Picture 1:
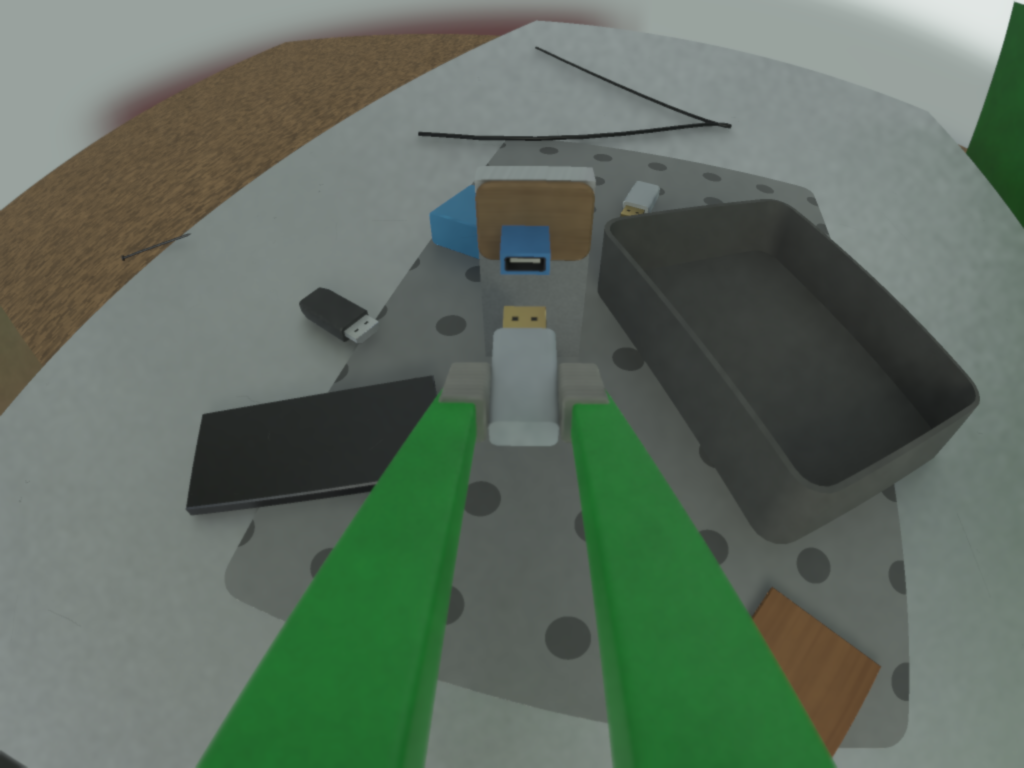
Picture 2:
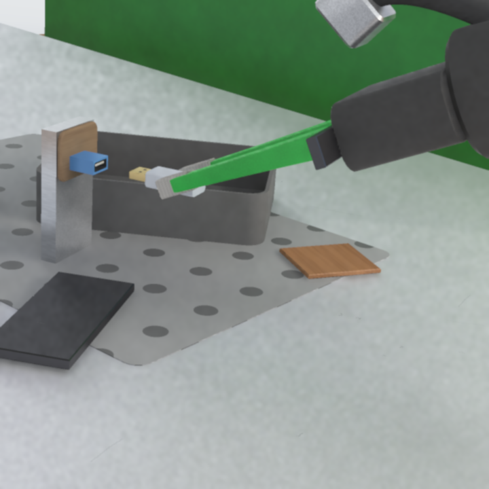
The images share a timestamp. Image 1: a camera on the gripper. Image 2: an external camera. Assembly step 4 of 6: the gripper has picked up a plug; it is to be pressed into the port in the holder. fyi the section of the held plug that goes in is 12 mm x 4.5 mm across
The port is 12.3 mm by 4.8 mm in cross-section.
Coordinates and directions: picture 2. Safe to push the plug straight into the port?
Yes. It's lined up and straight, so push it straight in.
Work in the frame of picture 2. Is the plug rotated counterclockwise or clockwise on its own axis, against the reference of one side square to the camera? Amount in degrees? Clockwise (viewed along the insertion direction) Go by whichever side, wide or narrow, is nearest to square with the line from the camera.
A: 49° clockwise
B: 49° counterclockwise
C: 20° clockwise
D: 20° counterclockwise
D
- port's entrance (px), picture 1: (525, 264)
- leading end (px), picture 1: (524, 311)
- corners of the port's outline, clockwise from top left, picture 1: (506, 258), (544, 258), (544, 270), (506, 270)
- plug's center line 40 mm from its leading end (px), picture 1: (523, 422)
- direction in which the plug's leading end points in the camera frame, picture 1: [0.02, -0.75, 0.66]
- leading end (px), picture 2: (134, 172)
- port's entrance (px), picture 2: (100, 165)
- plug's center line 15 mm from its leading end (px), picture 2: (156, 177)
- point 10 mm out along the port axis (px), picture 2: (114, 168)
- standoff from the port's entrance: 23.6 mm
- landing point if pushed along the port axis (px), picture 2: (100, 165)
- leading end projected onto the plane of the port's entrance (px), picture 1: (525, 264)
